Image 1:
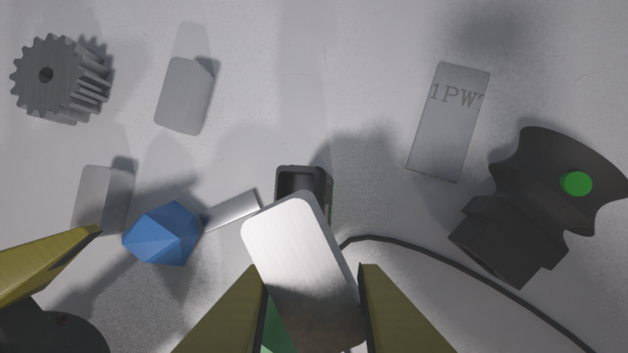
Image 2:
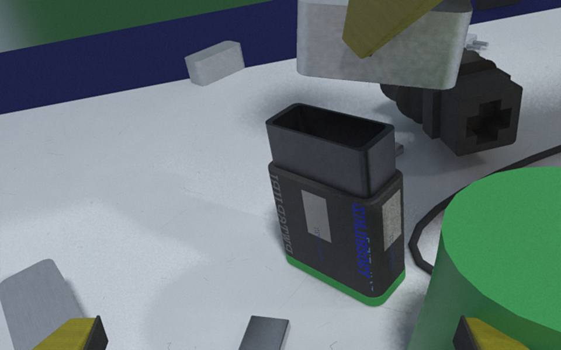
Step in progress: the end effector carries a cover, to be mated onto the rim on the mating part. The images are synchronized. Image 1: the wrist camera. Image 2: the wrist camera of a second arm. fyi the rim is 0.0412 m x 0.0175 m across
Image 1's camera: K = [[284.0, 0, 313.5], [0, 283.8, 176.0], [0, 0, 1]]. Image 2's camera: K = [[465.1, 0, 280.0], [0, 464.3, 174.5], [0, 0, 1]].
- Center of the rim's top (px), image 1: (293, 215)
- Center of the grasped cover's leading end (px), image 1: (310, 256)
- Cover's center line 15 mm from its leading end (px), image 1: (306, 273)
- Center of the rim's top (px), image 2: (326, 124)
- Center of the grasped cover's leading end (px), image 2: (374, 68)
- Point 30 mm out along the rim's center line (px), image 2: (315, 31)
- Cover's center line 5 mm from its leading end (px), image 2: (377, 52)
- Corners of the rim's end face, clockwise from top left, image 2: (261, 122), (295, 101), (397, 125), (364, 153)
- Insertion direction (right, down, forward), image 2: [0.16, 0.82, 0.54]
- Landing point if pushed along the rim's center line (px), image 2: (377, 117)
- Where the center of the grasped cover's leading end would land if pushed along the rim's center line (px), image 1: (316, 247)

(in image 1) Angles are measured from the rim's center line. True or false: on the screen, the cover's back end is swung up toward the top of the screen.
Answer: False

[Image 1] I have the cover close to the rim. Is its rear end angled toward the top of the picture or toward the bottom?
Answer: Bottom

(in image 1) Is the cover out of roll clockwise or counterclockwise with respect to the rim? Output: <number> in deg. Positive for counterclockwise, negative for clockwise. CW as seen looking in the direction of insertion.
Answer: +29

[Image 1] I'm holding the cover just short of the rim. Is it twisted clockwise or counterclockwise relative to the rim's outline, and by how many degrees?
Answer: Counterclockwise, 29 degrees.

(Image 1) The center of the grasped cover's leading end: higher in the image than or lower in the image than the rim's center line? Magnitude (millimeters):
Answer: 13 mm lower

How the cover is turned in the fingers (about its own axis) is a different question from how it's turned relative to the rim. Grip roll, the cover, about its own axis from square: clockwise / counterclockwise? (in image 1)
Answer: Counterclockwise

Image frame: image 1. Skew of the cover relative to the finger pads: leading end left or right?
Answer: Right

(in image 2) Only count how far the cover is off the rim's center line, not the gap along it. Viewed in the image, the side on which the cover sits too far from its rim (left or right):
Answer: Right

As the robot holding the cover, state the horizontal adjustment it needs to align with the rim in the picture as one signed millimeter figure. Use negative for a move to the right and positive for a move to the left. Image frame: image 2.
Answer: +16 mm
